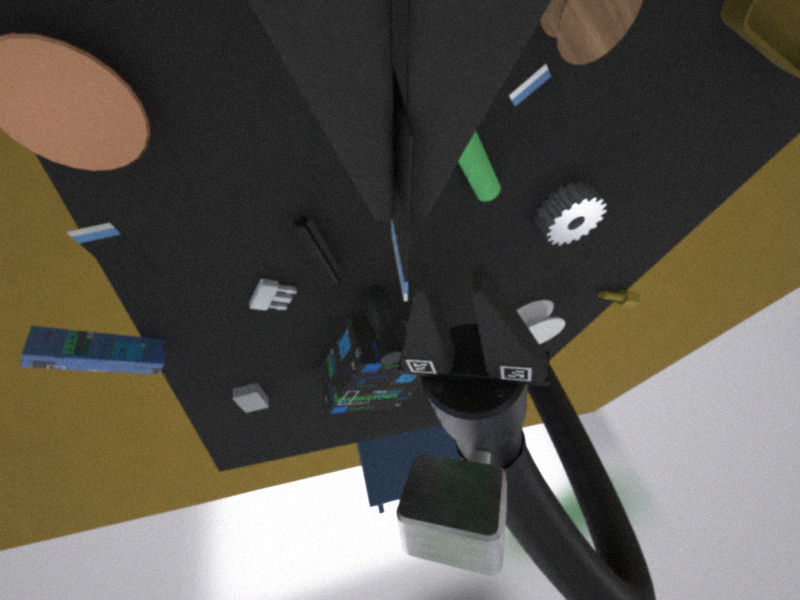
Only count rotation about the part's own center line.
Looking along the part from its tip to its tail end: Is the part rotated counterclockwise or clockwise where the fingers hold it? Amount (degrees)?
clockwise, 9°
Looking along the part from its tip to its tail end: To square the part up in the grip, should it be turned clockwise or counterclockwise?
counterclockwise
